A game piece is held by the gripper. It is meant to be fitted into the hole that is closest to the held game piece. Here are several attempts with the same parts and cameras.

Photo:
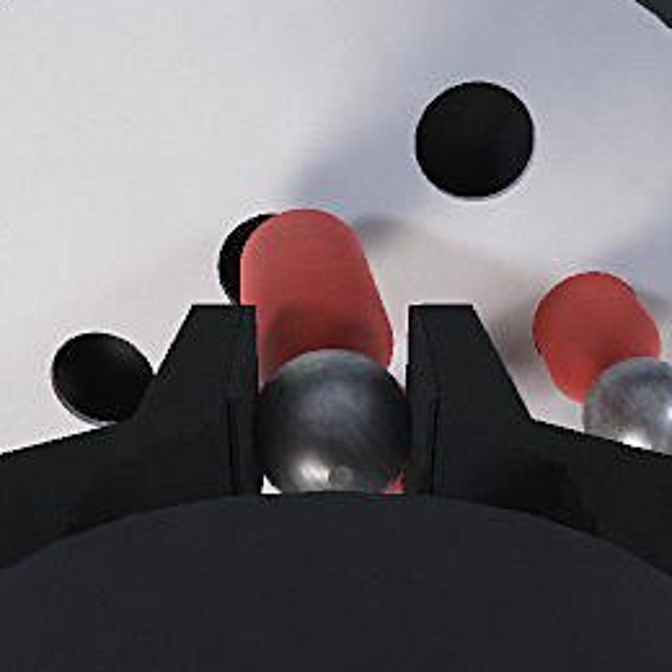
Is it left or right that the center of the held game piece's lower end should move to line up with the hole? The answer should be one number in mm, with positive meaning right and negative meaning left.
-4.1
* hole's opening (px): (276, 269)
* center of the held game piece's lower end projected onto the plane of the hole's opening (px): (304, 244)

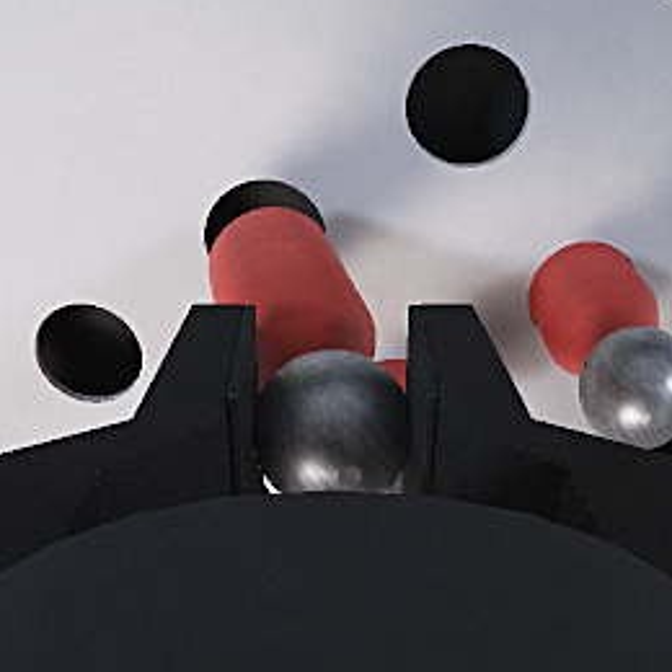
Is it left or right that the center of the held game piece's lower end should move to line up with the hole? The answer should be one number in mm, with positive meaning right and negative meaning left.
-1.7
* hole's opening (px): (264, 238)
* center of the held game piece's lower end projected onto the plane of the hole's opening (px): (274, 244)
